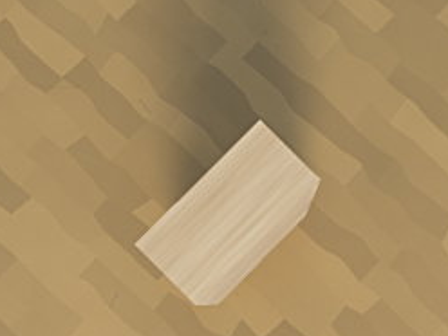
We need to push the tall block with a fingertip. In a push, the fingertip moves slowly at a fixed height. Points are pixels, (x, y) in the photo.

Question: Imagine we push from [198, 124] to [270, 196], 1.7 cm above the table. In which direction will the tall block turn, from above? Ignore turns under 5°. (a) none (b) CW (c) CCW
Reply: b
